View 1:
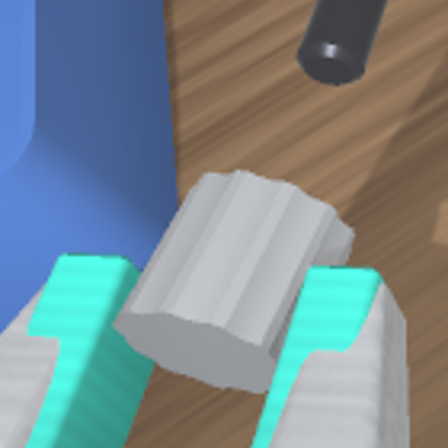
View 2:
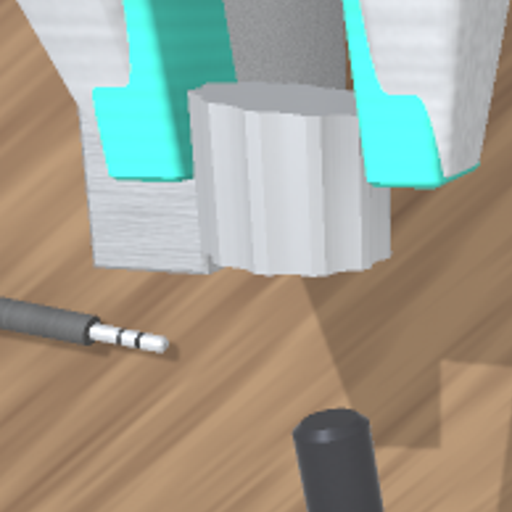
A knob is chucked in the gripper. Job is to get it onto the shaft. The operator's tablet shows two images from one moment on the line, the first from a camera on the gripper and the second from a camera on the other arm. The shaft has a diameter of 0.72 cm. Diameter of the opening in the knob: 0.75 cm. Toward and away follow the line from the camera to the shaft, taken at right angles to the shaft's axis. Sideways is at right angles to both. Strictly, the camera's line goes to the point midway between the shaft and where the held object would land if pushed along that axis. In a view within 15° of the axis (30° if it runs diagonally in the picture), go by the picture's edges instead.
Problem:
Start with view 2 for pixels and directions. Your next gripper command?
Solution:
Swing the knob's back end 6.3° left and 3.7° away from the camera, pivoting on its leading end. Then guide it straight on.
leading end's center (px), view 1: (274, 216)
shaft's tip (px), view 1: (327, 70)
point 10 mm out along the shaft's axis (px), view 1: (300, 147)
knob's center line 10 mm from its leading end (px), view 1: (227, 307)
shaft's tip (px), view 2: (329, 418)
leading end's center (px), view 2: (300, 249)
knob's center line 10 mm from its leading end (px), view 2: (295, 148)
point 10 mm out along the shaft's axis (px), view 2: (313, 328)
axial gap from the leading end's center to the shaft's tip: 18.2 mm
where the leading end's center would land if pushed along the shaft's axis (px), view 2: (330, 418)
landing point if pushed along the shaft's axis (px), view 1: (327, 70)
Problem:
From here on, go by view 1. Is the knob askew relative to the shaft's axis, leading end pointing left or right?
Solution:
right
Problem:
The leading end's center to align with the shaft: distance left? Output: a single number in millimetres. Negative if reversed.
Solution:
0.0
